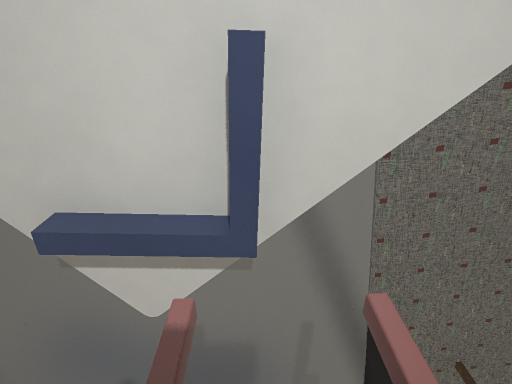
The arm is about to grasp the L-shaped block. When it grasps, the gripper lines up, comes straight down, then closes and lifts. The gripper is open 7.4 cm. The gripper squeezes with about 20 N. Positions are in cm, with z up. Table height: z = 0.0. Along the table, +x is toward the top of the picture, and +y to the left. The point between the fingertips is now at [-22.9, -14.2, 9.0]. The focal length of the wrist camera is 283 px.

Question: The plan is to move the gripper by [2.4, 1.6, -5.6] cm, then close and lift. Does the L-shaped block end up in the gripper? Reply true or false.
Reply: false

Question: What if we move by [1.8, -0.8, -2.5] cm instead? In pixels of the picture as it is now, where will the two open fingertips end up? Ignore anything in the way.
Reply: [217, 241] and [367, 238]

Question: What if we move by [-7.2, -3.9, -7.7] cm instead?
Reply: [270, 295] and [362, 292]
